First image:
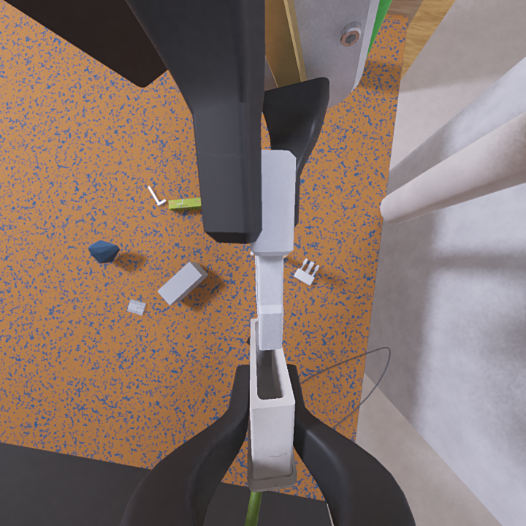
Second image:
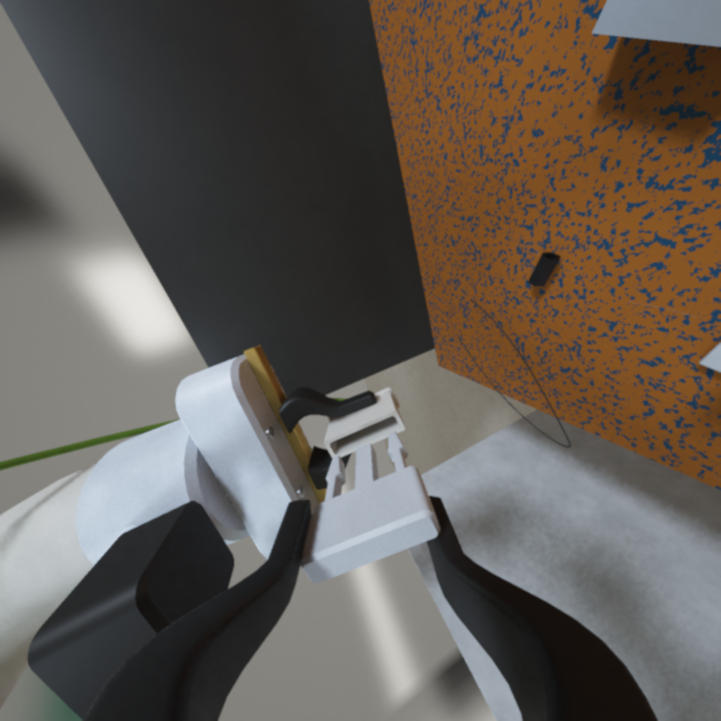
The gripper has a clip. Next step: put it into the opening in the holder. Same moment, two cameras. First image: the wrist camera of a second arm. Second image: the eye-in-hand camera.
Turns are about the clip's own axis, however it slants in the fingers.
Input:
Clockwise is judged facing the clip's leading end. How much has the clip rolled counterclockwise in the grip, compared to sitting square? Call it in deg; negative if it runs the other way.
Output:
-23.9
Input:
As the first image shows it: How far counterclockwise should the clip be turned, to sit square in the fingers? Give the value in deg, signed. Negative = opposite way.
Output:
-23.9
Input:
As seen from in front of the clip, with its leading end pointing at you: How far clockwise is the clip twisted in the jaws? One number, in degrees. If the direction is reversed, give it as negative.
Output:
23.9
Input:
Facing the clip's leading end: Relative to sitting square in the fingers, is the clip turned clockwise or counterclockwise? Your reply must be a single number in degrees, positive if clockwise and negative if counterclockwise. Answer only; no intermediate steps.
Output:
23.9
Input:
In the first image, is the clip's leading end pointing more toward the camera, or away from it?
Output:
away
